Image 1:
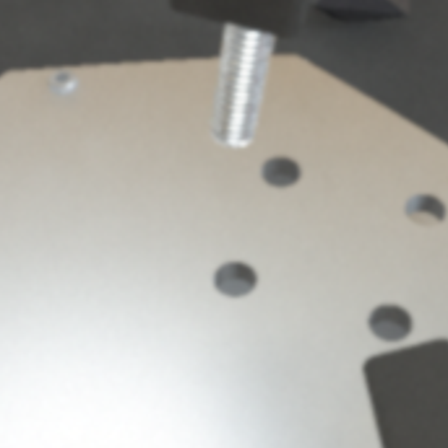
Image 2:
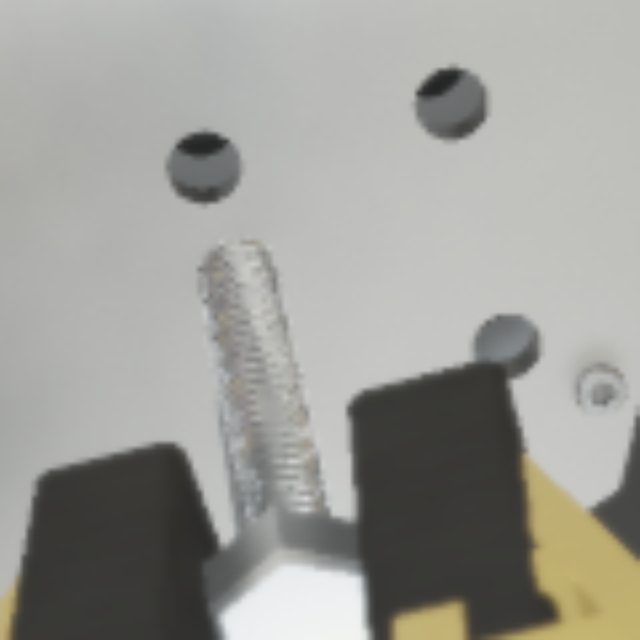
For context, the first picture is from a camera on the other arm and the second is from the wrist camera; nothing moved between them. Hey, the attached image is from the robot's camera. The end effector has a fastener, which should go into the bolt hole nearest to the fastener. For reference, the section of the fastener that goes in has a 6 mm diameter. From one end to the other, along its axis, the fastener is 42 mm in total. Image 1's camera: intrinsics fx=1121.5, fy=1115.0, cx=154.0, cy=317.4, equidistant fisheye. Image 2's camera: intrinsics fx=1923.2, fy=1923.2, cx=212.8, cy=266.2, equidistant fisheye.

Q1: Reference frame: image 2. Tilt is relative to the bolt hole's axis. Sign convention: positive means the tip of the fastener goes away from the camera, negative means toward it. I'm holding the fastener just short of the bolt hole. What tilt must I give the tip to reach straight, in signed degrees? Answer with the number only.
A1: 8
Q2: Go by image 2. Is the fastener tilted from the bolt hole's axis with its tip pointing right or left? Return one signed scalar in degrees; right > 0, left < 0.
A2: -2
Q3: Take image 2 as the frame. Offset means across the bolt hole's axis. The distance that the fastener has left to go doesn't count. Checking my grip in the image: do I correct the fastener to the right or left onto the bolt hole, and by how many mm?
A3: Left, 2 mm
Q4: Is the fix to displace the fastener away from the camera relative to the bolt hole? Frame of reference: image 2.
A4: Yes
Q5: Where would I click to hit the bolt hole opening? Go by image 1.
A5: (235, 279)
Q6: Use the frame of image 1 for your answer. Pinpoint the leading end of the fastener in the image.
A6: (231, 131)
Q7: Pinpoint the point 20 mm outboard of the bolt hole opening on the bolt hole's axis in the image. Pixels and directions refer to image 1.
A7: (234, 192)
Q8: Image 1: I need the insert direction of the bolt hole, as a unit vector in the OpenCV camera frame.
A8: [0.06, 0.56, 0.83]
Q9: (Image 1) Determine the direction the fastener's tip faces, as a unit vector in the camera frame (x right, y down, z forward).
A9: [-0.07, 0.52, 0.85]
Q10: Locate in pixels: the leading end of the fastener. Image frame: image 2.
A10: (236, 270)
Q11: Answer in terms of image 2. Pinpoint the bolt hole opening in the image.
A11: (204, 168)
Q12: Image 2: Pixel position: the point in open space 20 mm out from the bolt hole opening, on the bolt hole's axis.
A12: (210, 243)
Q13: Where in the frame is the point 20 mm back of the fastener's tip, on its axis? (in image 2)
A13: (263, 414)
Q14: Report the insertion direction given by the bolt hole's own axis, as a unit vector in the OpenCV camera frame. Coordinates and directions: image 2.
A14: [-0.03, -0.34, 0.94]
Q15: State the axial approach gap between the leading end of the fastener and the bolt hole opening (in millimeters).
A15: 30
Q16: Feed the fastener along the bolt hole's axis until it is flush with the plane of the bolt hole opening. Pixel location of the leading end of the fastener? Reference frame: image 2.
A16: (222, 153)
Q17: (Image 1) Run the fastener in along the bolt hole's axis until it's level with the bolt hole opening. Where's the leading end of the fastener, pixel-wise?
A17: (233, 267)
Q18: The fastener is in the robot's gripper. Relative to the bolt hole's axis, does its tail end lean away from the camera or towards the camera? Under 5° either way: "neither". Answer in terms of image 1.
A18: neither
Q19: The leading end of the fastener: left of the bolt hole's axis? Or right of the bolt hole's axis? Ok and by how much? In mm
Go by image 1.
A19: 0 mm
